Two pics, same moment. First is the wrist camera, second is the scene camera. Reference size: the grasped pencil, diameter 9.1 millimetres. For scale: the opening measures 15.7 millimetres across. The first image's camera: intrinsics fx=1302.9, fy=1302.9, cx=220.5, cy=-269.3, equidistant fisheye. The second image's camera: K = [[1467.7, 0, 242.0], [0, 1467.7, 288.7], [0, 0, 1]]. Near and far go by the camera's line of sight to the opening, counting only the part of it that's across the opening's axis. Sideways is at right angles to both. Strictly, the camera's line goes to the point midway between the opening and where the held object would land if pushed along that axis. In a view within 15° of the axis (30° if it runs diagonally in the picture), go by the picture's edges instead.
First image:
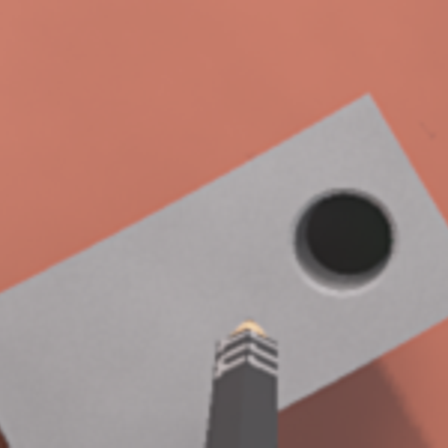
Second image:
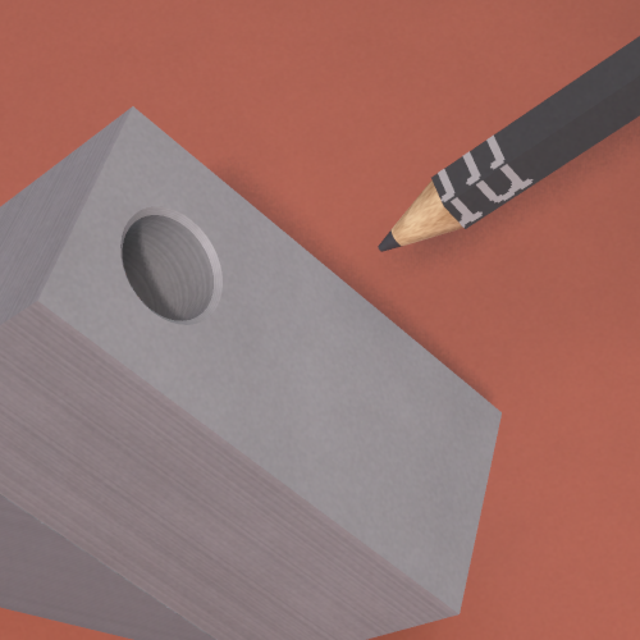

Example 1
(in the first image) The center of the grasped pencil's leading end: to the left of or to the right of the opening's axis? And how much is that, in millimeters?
left, 12.0 mm
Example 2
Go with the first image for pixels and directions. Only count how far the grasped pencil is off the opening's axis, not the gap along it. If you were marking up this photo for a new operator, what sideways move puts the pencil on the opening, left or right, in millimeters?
Right, 12.0 mm
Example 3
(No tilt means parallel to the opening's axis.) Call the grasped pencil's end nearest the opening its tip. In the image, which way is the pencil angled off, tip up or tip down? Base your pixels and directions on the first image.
Tip up
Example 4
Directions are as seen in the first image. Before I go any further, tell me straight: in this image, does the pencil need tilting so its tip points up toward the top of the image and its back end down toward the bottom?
No
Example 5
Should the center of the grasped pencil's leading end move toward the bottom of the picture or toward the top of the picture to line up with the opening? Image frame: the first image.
up
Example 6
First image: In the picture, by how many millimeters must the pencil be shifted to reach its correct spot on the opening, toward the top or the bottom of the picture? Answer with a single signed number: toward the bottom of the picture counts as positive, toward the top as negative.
-9.9 mm
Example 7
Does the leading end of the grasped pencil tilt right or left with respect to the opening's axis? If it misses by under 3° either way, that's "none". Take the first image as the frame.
left
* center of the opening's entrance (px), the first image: [343, 242]
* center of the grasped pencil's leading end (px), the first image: [249, 321]
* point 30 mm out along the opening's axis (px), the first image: [335, 253]
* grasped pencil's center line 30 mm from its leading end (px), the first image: [243, 424]
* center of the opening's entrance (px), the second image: [172, 265]
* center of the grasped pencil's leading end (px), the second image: [380, 249]
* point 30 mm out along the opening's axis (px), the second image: [317, 177]
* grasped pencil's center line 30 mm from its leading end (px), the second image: [572, 120]
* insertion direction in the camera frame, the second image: [-0.63, 0.35, 0.69]
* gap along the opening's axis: 25.0 mm
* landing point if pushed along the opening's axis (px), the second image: [258, 313]
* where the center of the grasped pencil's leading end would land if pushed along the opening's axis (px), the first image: [266, 304]
